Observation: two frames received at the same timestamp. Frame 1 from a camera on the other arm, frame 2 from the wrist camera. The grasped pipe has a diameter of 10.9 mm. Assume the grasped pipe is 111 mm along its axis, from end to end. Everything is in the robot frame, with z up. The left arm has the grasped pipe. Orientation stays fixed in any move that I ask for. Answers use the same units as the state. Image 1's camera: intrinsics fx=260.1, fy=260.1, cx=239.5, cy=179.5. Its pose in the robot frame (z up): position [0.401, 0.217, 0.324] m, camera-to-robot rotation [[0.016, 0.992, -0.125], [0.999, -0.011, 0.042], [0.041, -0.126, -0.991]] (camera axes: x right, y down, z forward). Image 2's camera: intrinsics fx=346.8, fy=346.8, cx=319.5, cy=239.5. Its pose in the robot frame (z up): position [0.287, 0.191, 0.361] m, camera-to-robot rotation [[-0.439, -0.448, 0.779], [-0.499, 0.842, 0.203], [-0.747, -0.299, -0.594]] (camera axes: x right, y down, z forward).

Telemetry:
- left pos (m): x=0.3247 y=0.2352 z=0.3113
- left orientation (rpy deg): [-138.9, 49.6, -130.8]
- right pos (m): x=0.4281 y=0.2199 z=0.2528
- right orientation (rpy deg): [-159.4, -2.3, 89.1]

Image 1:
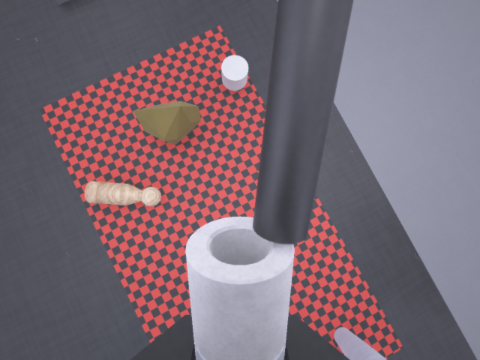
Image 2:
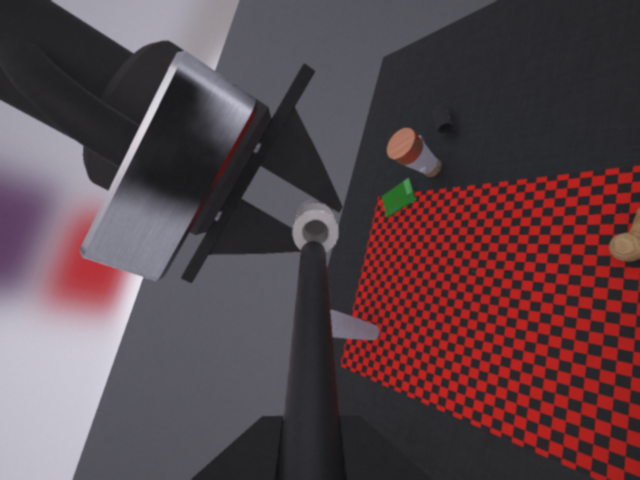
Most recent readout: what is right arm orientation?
[-159.4, -2.3, 89.1]
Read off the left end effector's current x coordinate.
0.3247 m
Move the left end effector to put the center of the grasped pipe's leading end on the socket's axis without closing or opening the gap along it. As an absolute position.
x=0.3264 y=0.2271 z=0.3142
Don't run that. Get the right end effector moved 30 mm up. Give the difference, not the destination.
x=0.0000 y=0.0000 z=0.0300
